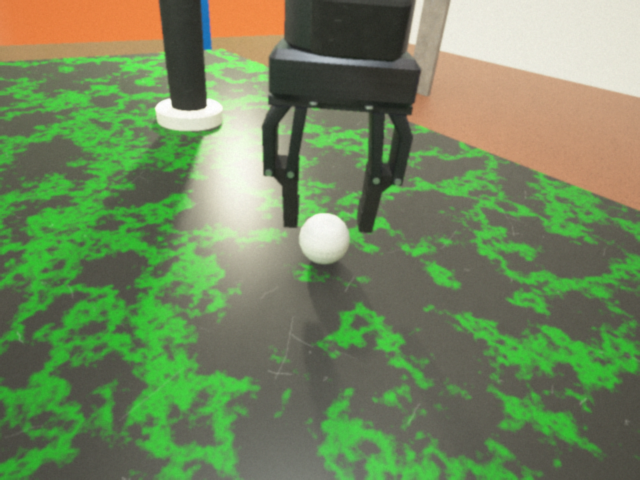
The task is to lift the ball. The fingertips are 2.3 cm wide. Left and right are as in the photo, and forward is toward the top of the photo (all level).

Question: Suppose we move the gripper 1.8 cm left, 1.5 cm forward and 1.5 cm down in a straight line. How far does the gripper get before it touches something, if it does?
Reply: About 1.2 cm
